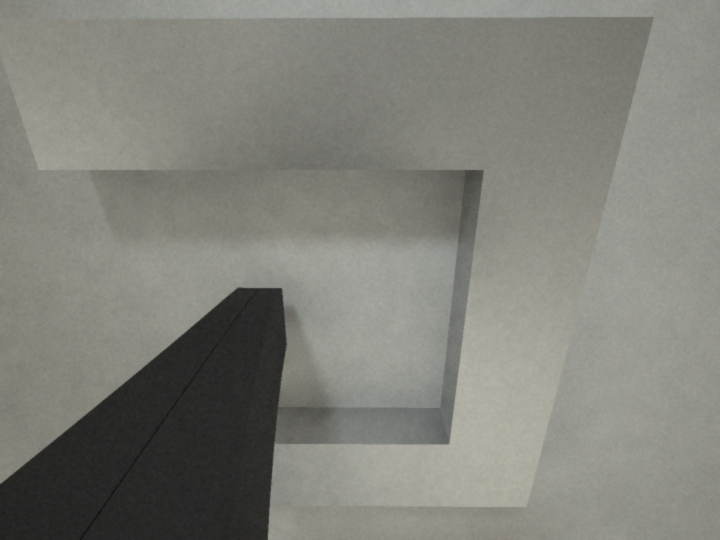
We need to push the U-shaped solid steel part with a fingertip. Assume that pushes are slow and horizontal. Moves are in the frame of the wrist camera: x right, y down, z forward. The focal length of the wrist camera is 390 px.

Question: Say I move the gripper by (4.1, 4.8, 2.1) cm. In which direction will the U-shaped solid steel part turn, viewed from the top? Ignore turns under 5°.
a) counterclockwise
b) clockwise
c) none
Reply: a
